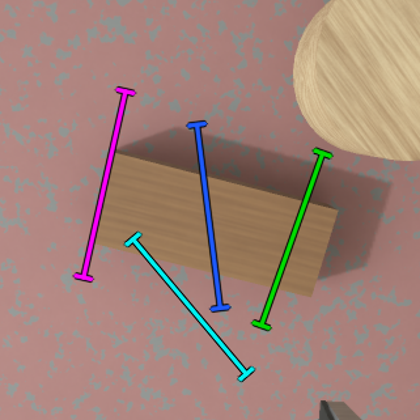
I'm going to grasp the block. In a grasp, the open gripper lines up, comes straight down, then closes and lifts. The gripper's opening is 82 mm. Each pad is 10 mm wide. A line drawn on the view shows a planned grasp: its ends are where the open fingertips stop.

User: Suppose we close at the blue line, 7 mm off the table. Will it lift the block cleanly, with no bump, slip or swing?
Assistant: Yes
